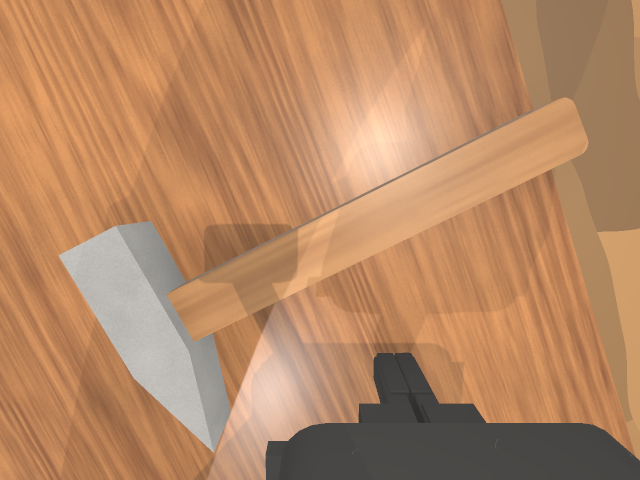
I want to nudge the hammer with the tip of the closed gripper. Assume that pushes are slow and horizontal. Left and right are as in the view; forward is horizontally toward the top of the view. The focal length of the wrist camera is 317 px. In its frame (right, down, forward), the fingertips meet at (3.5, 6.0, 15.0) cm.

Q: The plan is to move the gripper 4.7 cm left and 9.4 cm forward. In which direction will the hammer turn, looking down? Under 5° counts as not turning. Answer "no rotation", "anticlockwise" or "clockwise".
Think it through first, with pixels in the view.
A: The push goes from (393, 366) to (290, 162).
In the view, it goes mostly up.
The center of mass is at (178, 308).
The push's line passes right of the center of mass.
Pushing up, right of the center of mass, turns it counterclockwise.
Answer: anticlockwise

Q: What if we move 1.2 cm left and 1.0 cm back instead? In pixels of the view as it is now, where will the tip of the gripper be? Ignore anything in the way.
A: (367, 386)

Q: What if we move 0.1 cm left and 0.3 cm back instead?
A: (390, 373)

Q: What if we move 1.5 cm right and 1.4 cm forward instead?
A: (427, 338)

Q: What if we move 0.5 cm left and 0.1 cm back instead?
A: (383, 369)

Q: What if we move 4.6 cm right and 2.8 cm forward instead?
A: (494, 310)

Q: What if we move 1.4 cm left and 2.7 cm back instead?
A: (362, 418)
